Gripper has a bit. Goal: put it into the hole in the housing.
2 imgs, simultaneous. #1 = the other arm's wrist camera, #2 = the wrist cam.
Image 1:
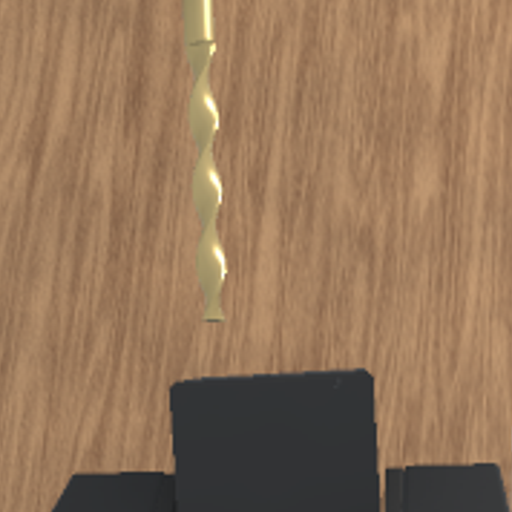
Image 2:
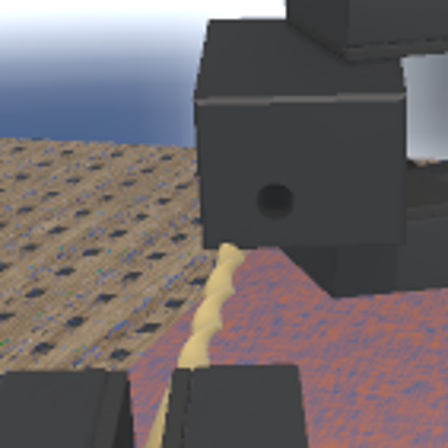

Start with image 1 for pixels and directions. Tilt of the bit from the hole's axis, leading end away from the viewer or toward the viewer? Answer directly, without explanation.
toward
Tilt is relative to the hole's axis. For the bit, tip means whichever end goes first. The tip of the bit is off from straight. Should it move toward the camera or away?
away
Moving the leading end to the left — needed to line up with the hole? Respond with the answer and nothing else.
no
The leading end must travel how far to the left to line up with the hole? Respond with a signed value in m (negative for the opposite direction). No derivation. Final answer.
-0.003
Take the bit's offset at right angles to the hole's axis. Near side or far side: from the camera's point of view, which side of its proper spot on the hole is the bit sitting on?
Far side
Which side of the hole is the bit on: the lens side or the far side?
the far side
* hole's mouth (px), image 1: (247, 375)
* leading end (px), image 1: (213, 320)
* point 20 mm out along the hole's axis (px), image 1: (235, 173)
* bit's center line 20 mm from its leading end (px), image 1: (204, 128)
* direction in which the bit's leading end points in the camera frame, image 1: [0.06, 1.00, -0.06]
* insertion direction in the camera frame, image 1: [0.06, 1.00, 0.05]
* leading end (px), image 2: (233, 252)
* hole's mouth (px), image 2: (275, 202)
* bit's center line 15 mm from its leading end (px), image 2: (210, 315)
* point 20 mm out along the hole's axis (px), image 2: (271, 281)
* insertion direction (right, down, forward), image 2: [-0.01, -0.45, 0.89]
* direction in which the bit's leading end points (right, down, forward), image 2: [0.10, -0.45, 0.89]
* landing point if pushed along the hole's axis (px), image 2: (235, 231)
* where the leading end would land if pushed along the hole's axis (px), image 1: (217, 377)
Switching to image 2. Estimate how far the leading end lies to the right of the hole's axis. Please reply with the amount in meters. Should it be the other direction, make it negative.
-0.004
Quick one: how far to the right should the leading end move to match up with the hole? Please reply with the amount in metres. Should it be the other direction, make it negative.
0.004
